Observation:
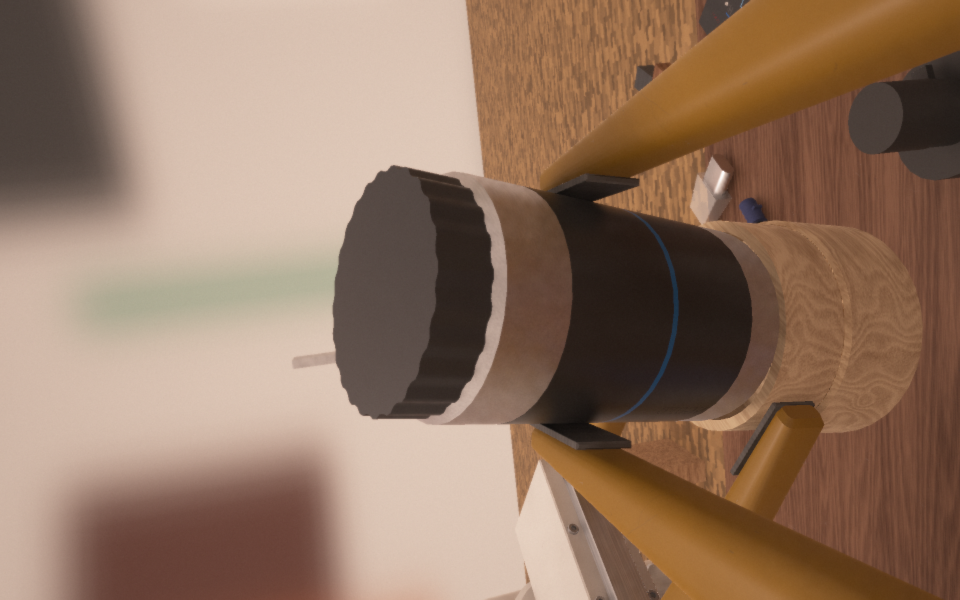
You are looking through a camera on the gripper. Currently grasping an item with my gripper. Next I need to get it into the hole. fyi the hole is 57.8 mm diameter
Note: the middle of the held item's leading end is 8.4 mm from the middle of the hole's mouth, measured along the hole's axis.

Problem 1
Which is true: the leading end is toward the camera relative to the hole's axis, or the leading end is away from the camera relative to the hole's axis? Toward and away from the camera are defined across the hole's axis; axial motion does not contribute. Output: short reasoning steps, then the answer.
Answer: Leading end at (695, 324), hole at (708, 325)
Gap along the axis ≈ 8.4 mm
Pushed straight in, it lands at (719, 325)
Its miss has a component of 10.9 px toward the camera
Scale that way ≈ 2.11 px/mm
Offset = 10.9 / 2.11 = 5.2 mm
Answer: toward
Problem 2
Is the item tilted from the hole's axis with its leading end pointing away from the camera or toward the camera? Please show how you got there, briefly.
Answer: If it were straight, the item would be seen about 54° from end-on
It's seen about 39° from end-on
Its rear end leans 54 - 39 = 15° toward the camera, so its leading end points away from the camera
Answer: away
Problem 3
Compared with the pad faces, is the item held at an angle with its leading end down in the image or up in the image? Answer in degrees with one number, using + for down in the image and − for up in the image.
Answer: 3
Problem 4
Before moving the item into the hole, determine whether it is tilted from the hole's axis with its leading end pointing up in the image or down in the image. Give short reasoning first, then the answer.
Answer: Leading end at (695, 324)
50 mm back along its center line: (565, 310)
If it were straight, that would be at (539, 319)
The difference has a component of 9.4 px up in the image
At about 3.78 px/mm, that's 9.4 / 3.78 = 2.5 mm
Its rear end leans asin(2.5 / 50) = 3° that way, so its leading end points down in the image
Answer: down
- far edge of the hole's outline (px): (656, 323)
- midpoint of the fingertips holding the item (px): (557, 310)
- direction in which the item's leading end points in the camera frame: [0.84, 0.09, 0.53]
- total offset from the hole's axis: 5.2 mm
